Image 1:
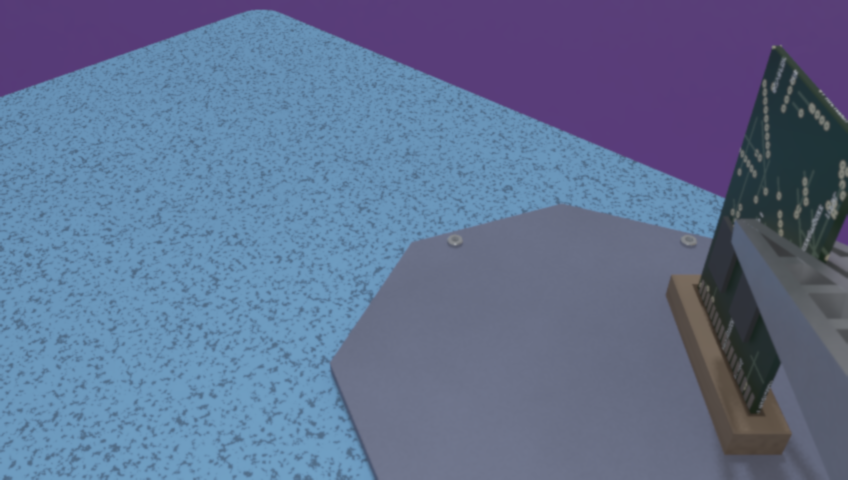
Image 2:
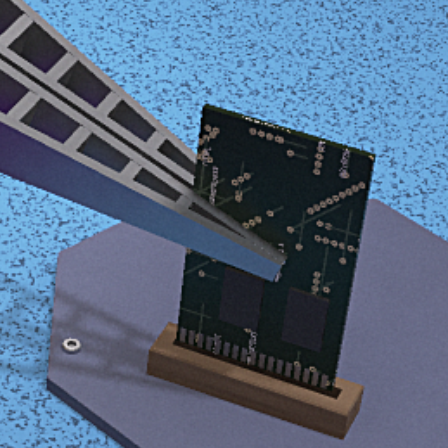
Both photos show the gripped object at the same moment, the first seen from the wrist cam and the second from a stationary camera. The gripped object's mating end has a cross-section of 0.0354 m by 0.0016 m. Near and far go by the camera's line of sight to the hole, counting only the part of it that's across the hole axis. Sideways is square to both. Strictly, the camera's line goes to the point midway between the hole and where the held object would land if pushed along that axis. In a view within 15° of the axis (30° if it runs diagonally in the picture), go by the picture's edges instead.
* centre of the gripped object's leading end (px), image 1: (724, 345)
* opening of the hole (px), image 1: (725, 344)
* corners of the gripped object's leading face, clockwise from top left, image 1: (696, 288), (703, 288), (758, 414), (750, 414)
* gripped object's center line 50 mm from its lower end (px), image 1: (801, 138)
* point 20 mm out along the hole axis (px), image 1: (752, 272)
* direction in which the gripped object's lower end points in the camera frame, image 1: [0.00, 0.78, 0.63]
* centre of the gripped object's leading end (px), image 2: (254, 364)
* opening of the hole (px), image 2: (256, 366)
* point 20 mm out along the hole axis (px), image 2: (267, 291)
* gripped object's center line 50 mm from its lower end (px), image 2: (283, 167)
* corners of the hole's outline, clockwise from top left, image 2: (178, 335), (342, 389), (336, 399), (171, 344)
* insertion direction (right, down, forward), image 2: [-0.10, 0.78, 0.62]
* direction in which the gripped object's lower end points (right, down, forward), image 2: [-0.10, 0.78, 0.61]
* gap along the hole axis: 0.2 mm
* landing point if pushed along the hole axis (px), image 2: (254, 364)
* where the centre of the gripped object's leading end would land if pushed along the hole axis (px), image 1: (724, 346)

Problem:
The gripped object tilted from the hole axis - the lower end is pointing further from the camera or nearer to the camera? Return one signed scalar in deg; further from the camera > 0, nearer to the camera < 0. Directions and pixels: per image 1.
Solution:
0

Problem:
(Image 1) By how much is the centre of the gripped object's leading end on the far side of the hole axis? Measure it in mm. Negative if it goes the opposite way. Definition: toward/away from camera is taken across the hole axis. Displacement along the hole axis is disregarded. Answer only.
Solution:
-0.7

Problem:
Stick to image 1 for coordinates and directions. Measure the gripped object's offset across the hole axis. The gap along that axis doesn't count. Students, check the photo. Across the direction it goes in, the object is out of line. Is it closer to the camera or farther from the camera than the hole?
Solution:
Closer
